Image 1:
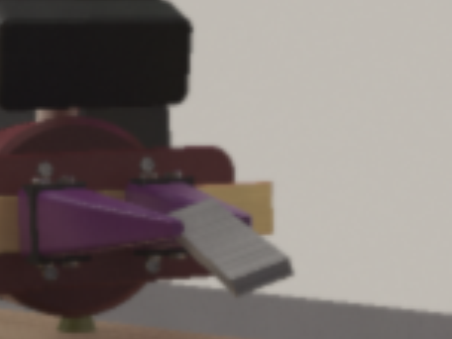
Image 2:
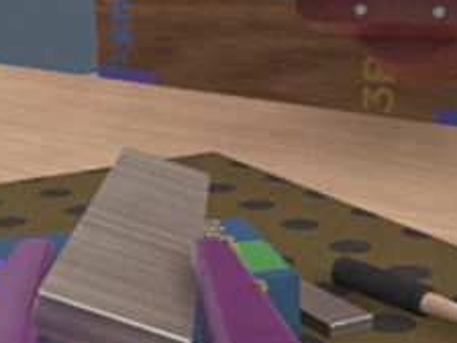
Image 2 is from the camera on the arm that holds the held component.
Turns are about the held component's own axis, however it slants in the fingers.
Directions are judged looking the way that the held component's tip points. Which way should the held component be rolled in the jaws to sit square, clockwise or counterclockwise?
Counterclockwise

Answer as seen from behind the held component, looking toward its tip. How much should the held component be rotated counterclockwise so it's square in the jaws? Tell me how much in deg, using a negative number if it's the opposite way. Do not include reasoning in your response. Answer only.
18
